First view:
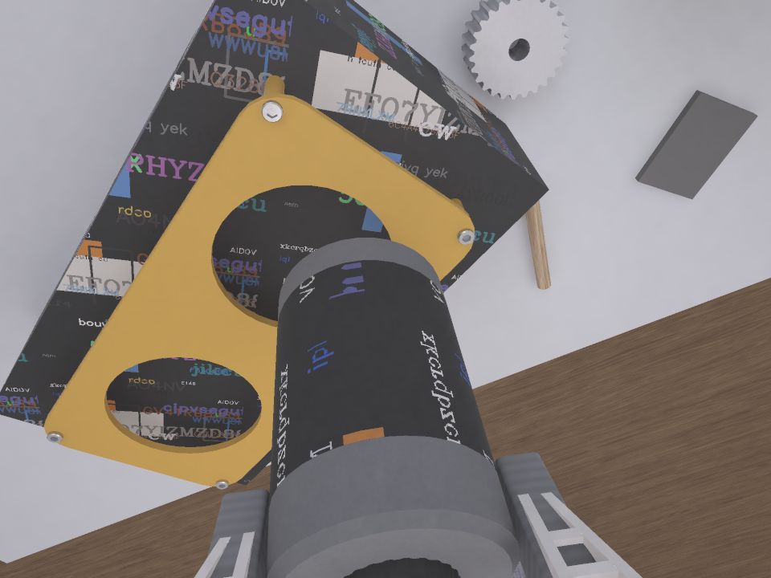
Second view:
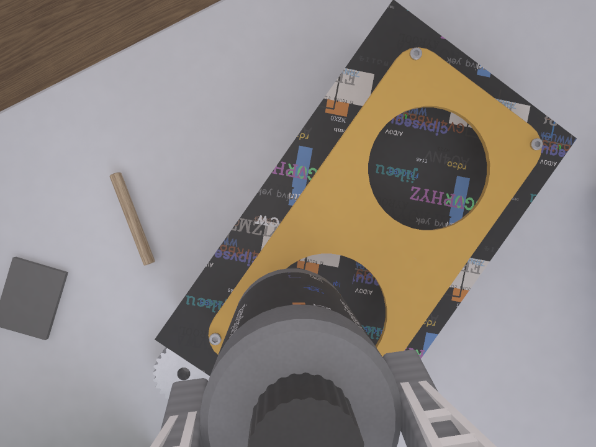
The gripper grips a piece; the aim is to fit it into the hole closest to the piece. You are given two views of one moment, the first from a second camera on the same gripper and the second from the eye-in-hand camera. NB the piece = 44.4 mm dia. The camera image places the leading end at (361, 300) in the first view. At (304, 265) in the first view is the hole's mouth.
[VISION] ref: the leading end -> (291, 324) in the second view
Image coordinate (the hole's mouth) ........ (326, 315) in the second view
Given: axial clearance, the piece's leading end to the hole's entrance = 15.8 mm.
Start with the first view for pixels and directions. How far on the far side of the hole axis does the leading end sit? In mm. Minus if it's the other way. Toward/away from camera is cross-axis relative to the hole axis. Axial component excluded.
1.3
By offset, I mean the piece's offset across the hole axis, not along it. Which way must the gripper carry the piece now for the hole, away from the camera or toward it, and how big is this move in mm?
Toward the camera, 1.3 mm.
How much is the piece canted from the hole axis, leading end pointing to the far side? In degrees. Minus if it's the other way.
0
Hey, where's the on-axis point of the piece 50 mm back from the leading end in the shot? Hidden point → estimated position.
(380, 456)
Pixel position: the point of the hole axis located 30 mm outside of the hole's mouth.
(305, 336)
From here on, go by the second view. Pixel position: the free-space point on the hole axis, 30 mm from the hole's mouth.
(335, 336)
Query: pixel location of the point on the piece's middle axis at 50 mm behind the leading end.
(297, 374)
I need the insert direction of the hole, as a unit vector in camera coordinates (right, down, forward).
[-0.05, -0.05, 1.00]
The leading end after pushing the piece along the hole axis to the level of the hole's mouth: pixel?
(290, 313)
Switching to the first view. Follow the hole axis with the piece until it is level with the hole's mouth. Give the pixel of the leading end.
(356, 265)
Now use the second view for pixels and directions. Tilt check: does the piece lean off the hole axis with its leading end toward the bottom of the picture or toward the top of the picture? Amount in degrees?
0 deg
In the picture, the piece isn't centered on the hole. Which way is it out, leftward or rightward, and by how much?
Leftward, 15.3 mm
